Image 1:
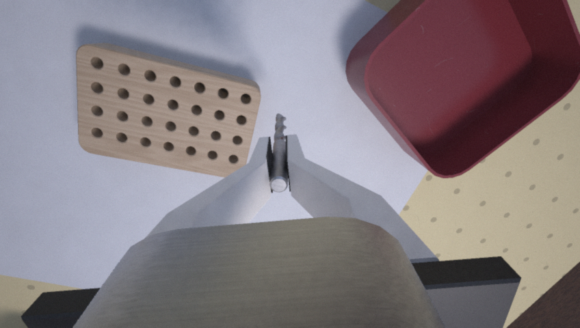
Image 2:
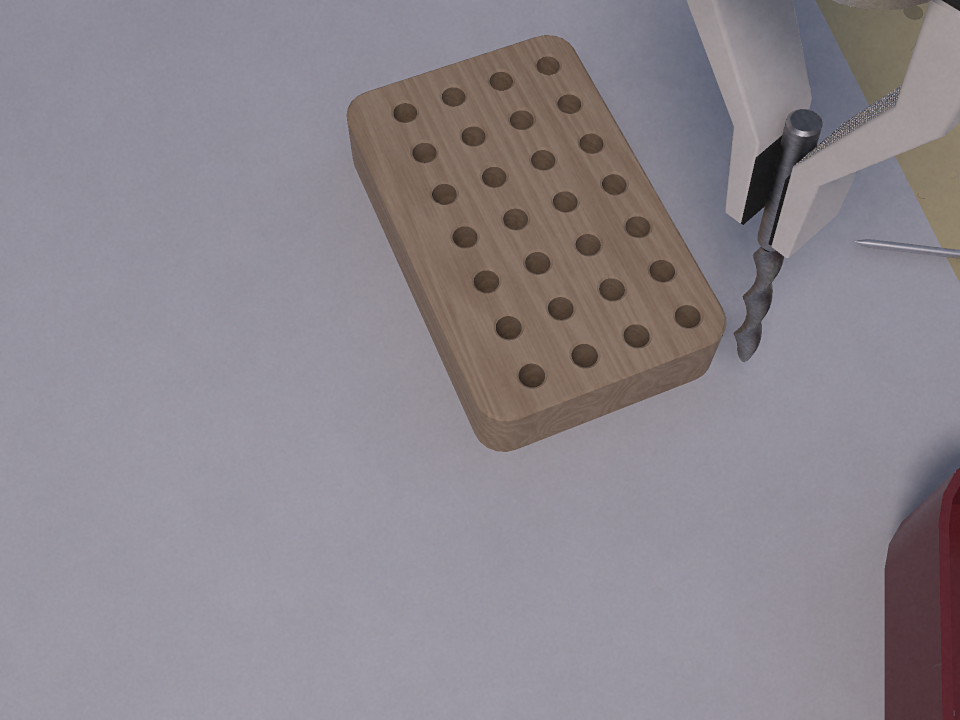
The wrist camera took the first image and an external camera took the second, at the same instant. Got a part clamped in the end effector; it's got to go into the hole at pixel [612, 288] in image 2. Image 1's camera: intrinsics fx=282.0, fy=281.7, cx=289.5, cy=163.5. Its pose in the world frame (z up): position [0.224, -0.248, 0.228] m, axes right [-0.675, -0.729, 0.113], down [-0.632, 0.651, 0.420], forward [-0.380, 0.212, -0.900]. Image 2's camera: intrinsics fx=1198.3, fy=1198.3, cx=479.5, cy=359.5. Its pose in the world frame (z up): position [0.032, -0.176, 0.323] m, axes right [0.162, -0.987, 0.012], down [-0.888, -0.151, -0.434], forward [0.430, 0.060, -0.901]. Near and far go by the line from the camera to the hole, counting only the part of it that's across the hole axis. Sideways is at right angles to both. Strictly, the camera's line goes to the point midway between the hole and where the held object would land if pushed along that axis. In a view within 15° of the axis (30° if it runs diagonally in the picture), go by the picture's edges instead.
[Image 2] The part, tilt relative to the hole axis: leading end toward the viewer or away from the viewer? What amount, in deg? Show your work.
If it were straight, the part would be seen about 29° from end-on
It's seen about 31° from end-on
Its tail end leans 31 - 29 = 2° away from the viewer, so its leading end points toward the viewer
So: toward, 2°
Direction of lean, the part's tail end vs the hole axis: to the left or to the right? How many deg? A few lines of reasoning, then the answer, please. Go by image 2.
Leading end at (743, 350)
50 mm back along its center line: (773, 237)
If it were straight, that would be at (791, 249)
The difference has a component of 20.4 px to the left
At about 4.64 px/mm, that's 20.4 / 4.64 = 4.4 mm
Its tail end leans asin(4.4 / 50) = 5° that way, so its leading end points to the right
So: left, 5°
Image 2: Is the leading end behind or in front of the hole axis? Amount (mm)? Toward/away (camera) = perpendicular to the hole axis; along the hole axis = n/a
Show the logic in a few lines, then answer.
Image 2: leading end at (743, 350), hole at (612, 288)
Image 1: leading end at (281, 117), hole at (219, 115)
Let g be the gap along the axis, d the offset away from image 2's camera, and s the offset to the right in image 2
s ≈ 38.6 mm
In image 2 it looks -8.4 mm out along the axis: 0.5 g + 0.86 d - 0.1 s = -8.4
In image 1 it looks -15.5 mm out along the axis: 0.29 g - 0.49 d - 0.82 s = -15.5
Solving: g = 23.6 mm, d = -19.0 mm
So: in front, 19.0 mm
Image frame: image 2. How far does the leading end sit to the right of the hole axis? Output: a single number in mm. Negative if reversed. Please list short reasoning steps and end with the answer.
Leading end at (743, 350), hole at (612, 288)
Gap along the axis ≈ 23.9 mm
Pushed straight in, it lands at (725, 389)
Its miss has a component of 139.1 px to the right
Scale that way ≈ 3.61 px/mm
Offset = 139.1 / 3.61 = 38.5 mm
So: 38.5
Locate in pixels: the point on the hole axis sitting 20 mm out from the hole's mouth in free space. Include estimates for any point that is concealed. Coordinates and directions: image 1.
(215, 123)
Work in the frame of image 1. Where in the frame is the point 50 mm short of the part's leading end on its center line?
(280, 145)
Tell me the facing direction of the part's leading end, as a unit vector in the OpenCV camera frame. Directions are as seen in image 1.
[-0.02, -0.44, 0.90]
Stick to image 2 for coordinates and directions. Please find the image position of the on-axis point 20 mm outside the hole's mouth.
(620, 252)
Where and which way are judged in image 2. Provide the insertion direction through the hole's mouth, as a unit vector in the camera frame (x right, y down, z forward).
[-0.01, 0.43, 0.90]
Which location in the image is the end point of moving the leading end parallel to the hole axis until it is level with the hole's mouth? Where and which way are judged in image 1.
(278, 108)
